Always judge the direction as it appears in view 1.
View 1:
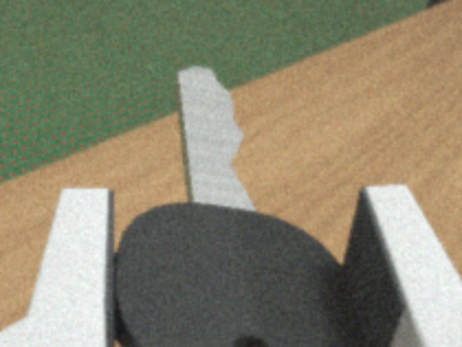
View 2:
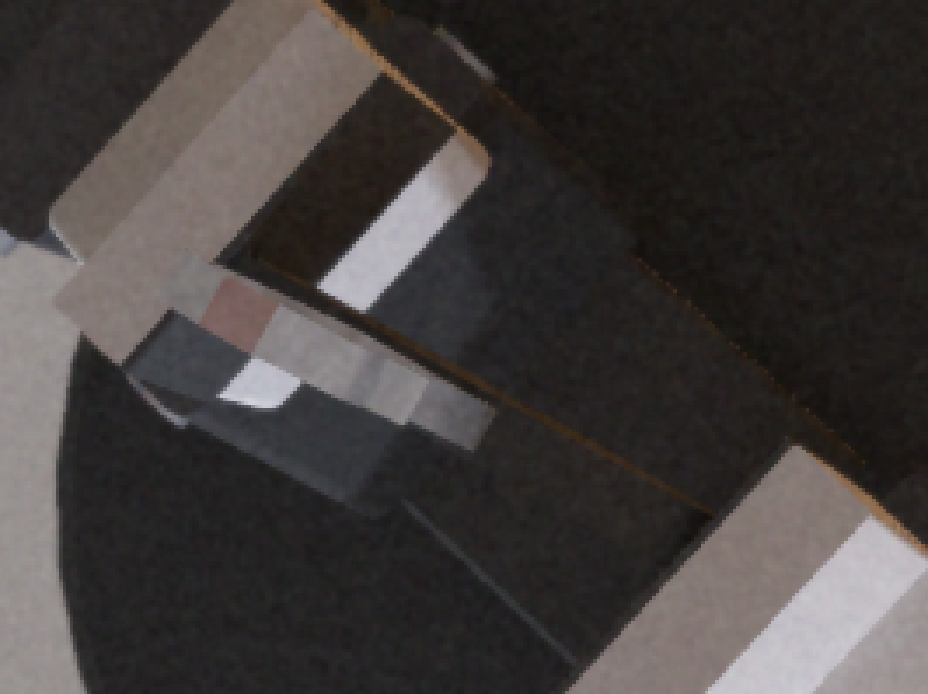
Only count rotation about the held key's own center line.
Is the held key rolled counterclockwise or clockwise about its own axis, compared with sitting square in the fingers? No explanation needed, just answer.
clockwise
